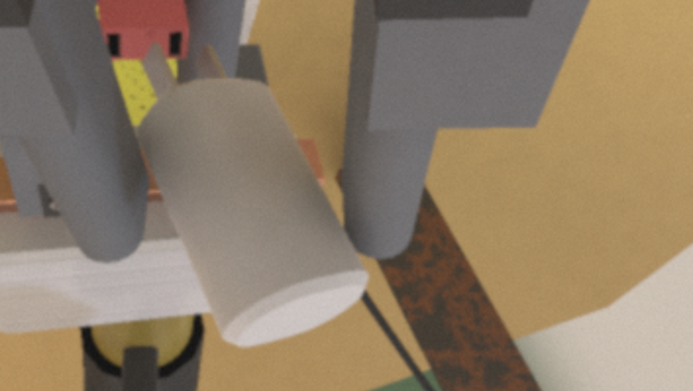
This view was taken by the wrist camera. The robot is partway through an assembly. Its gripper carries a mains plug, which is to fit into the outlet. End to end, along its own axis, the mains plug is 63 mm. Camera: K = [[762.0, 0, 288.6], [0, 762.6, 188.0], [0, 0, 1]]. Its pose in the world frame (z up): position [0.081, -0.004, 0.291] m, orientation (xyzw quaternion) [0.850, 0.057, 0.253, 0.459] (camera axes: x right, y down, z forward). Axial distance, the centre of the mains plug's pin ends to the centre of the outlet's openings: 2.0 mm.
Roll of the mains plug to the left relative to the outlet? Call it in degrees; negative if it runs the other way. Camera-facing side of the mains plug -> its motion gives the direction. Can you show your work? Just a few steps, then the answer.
Across its tip, its midline runs from (146, 51) to (204, 53)
Matched to the outlet, that would run from (143, 60) to (207, 45)
So it's rolled about 22° to the right
Answer: -22
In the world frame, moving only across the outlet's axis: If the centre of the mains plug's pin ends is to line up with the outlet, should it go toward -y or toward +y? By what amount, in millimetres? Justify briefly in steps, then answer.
Move to the right ≈ -6.3 mm, along [0.94, 0.28, 0.21]
Move away from the viewer ≈ -1.1 mm, along [0.29, -0.96, -0.01]
y: -6.3 × 0.28 + -1.1 × -0.96 = -0.7 mm
Answer: -y, 0.7 mm
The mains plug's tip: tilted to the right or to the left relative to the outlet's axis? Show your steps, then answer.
Tip at (176, 52)
50 mm back along its center line: (272, 255)
If it were straight, that would be at (205, 268)
The difference has a component of 69.6 px to the right
At about 5.5 px/mm, that's 69.6 / 5.5 = 12.7 mm
Its tail end leans asin(12.7 / 50) = 15° that way, so its tip points to the left
Answer: Left
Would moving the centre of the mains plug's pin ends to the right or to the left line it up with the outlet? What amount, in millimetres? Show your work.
Tip at (176, 52), outlet at (144, 45)
Gap along the axis ≈ 2.0 mm
Pushed straight in, it lands at (175, 45)
Its miss has a component of 30.1 px to the right
Scale that way ≈ 4.79 px/mm
Offset = 30.1 / 4.79 = 6.3 mm
Answer: Left, 6.3 mm
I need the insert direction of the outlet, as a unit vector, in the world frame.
[0.20, 0.07, -0.98]
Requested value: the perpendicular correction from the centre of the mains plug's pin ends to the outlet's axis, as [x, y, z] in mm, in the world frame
[-6.2, -0.8, -1.3]
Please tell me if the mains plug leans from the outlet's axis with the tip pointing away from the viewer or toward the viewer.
Toward
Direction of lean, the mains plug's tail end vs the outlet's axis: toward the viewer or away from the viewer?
Away
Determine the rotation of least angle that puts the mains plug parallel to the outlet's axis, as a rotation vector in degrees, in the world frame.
[2, -15, -1]
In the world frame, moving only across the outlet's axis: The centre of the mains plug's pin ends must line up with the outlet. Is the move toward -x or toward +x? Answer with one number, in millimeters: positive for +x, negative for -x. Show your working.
Move to the right ≈ -6.3 mm, along [0.94, 0.28, 0.21]
Move away from the viewer ≈ -1.1 mm, along [0.29, -0.96, -0.01]
x: -6.3 × 0.94 + -1.1 × 0.29 = -6.2 mm
Answer: -6.2
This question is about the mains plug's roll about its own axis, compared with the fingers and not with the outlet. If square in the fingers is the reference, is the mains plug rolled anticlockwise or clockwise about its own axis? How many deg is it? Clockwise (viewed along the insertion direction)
Clockwise, 33°
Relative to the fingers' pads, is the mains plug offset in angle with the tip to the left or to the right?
Left
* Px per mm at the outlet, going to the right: 4.8
